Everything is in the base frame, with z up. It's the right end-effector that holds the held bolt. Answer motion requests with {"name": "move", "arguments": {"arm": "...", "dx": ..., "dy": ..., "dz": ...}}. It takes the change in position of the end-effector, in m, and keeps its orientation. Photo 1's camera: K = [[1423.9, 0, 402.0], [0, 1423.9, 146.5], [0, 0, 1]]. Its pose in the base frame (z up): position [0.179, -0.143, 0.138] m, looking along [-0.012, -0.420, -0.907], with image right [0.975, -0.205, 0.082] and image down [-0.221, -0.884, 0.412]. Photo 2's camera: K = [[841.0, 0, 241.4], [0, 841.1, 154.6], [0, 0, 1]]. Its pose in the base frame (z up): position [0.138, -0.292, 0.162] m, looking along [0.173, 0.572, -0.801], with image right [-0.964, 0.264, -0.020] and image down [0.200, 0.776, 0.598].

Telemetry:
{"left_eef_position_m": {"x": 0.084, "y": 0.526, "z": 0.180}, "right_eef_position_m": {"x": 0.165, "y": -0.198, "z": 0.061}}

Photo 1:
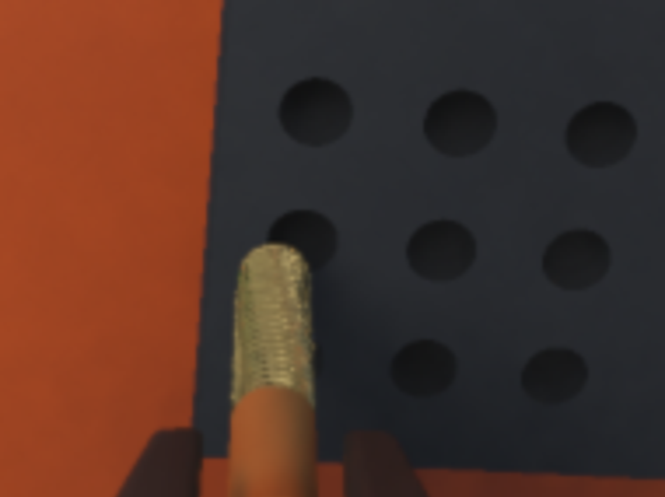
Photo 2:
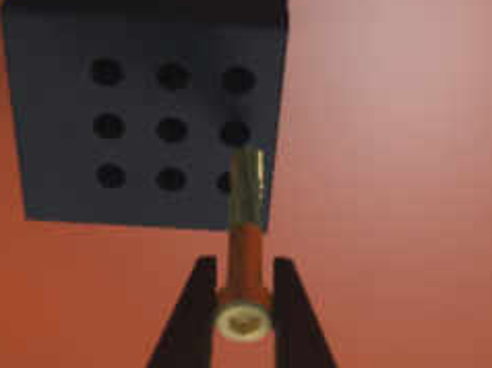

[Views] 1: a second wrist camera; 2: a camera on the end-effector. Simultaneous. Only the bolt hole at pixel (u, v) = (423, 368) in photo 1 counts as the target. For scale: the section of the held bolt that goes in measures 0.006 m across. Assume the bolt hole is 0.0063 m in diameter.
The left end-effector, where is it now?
{"x": 0.084, "y": 0.526, "z": 0.180}
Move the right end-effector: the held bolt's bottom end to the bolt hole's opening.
{"name": "move", "arguments": {"arm": "right", "dx": 0.010, "dy": -0.017, "dz": -0.007}}
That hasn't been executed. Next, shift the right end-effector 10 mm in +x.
{"name": "move", "arguments": {"arm": "right", "dx": 0.010, "dy": 0.000, "dz": 0.000}}
